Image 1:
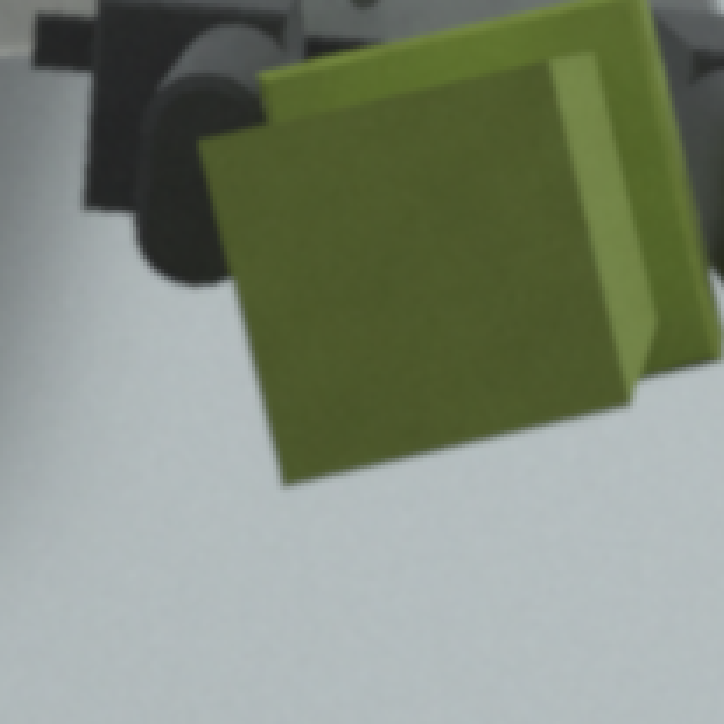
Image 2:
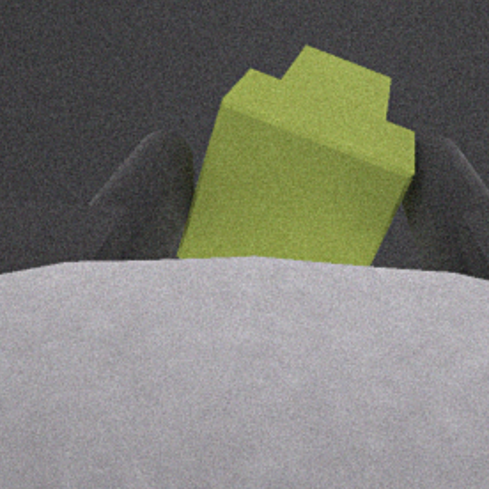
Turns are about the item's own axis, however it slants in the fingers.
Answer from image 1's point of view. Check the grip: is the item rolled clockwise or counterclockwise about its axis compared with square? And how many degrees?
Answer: counterclockwise, 18°
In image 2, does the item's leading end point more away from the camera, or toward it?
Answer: away
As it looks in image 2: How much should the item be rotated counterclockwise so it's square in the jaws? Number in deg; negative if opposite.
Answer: +18
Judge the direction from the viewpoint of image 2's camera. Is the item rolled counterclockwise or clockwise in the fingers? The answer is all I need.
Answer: clockwise
